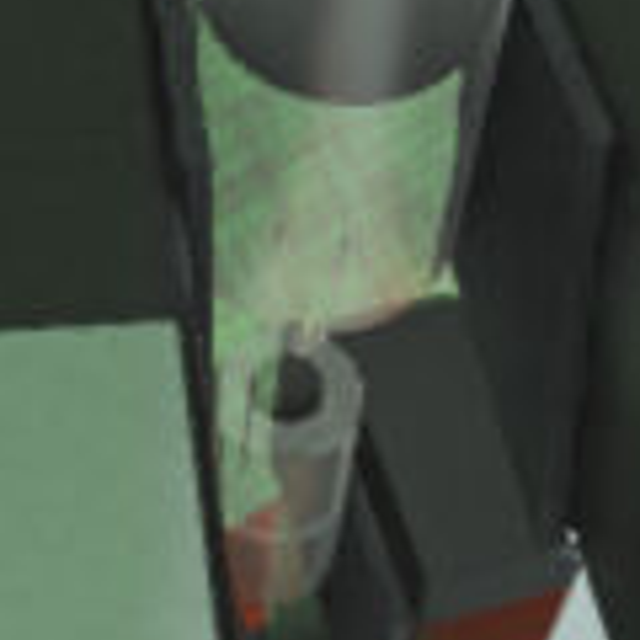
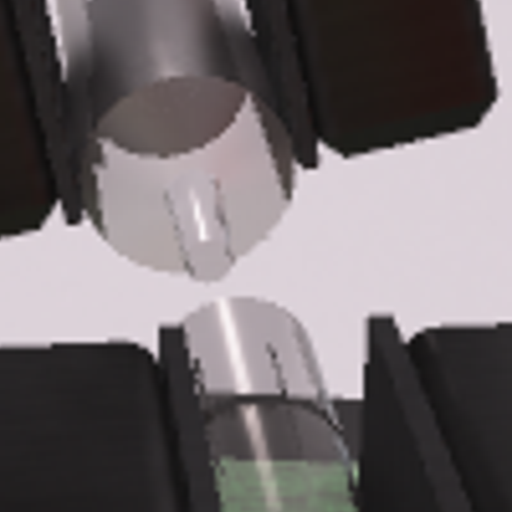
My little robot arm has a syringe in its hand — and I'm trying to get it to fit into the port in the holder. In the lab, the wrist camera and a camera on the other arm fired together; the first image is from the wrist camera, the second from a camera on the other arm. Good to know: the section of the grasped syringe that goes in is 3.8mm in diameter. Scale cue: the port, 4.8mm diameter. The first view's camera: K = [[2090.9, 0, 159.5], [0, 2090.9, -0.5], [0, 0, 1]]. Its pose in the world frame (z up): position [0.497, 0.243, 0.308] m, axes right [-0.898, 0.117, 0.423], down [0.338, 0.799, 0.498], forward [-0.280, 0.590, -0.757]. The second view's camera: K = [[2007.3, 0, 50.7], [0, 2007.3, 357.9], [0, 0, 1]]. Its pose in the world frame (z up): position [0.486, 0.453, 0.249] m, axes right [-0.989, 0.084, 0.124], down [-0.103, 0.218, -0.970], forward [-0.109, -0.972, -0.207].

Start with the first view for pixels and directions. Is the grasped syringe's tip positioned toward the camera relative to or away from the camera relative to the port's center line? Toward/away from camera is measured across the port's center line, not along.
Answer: Toward
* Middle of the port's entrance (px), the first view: (287, 387)
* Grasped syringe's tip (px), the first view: (299, 330)
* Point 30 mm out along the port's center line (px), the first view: (323, 106)
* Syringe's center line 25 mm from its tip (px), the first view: (333, 71)
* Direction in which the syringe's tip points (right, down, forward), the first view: [-0.01, 0.62, 0.78]
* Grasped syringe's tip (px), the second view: (209, 261)
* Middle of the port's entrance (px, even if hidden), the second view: (235, 363)
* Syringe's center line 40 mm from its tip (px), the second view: (153, 38)
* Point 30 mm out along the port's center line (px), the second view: (183, 157)
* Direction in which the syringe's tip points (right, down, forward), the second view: [0.04, 0.49, -0.87]
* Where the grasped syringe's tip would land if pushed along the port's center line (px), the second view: (228, 339)
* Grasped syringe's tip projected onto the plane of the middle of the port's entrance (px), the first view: (289, 412)
